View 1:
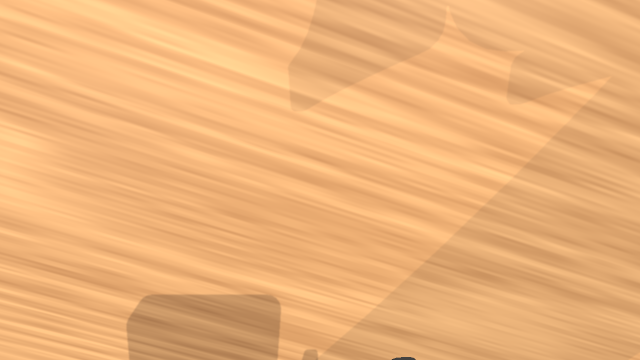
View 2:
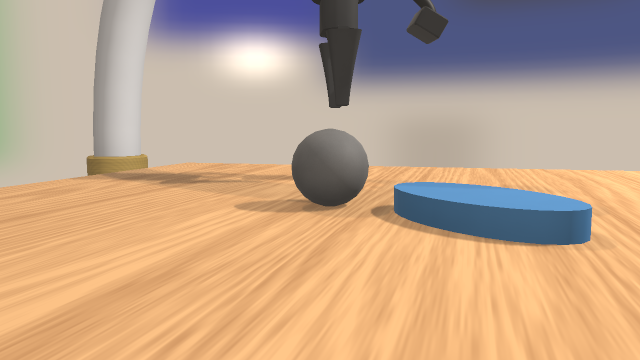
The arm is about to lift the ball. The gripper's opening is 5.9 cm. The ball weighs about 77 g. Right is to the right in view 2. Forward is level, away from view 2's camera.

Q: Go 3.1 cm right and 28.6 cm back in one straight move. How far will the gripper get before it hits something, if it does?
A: All the way
